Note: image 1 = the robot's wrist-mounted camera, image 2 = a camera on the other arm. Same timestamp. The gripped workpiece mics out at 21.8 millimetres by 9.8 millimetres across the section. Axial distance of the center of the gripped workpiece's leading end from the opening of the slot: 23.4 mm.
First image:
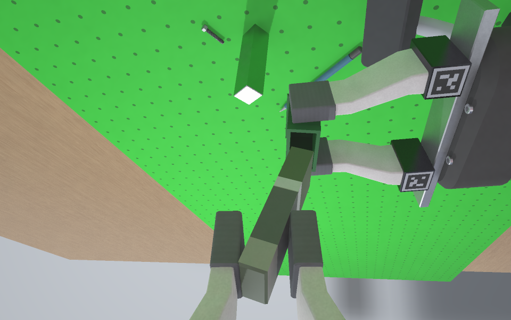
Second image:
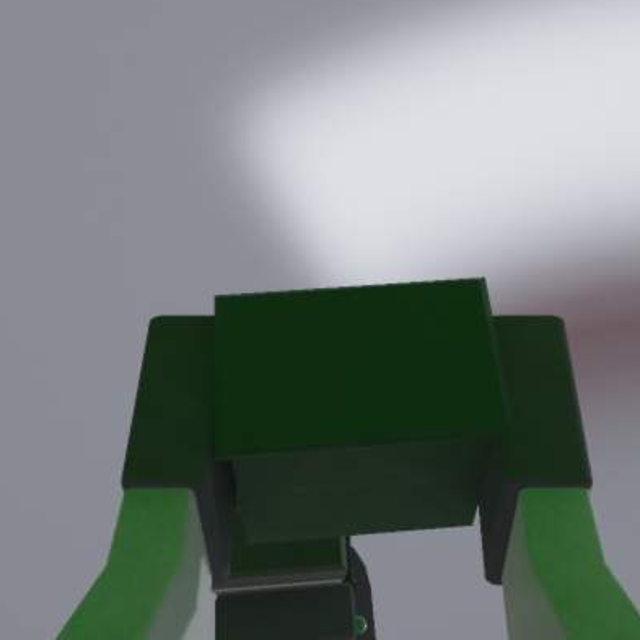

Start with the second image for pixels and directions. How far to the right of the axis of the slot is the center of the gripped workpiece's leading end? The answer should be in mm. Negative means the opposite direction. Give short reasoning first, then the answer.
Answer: Tip at (272, 539), slot at (355, 471)
Gap along the axis ≈ 23.4 mm
Pushed straight in, it lands at (263, 475)
Its miss has a component of 92.3 px left
Scale that way ≈ 7.61 px/mm
Offset = 92.3 / 7.61 = 12.1 mm
So: -12.1

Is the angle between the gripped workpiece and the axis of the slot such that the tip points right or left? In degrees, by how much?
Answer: 1° right

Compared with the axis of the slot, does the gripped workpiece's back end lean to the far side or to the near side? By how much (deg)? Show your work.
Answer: Tip at (272, 539)
50 mm back along its center line: (279, 568)
If it were straight, that would be at (286, 636)
The difference has a component of 66.4 px to the far side
At about 5.53 px/mm, that's 66.4 / 5.53 = 12.0 mm
Its back end leans asin(12.0 / 50) = 14° that way, so its tip points to the near side
So: 14° to the far side

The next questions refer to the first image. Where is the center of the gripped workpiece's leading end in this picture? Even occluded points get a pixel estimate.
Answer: (301, 166)

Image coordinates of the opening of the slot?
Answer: (301, 151)

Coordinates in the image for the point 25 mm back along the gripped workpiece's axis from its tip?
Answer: (284, 206)

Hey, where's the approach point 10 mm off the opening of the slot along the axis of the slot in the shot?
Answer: (301, 164)

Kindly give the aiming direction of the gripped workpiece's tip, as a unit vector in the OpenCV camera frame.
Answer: [0.35, -0.64, 0.69]

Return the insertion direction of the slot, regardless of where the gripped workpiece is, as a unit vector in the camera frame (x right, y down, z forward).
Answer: [0.11, -0.68, 0.72]

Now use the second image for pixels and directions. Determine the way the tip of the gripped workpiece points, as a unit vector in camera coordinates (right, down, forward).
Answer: [0.04, -0.44, -0.90]

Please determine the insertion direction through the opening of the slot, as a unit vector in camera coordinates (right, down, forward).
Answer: [0.01, -0.64, -0.77]

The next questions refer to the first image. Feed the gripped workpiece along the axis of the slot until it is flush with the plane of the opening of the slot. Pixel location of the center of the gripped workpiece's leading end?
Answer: (302, 133)

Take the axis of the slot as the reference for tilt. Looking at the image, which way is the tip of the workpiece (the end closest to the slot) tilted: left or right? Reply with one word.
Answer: right
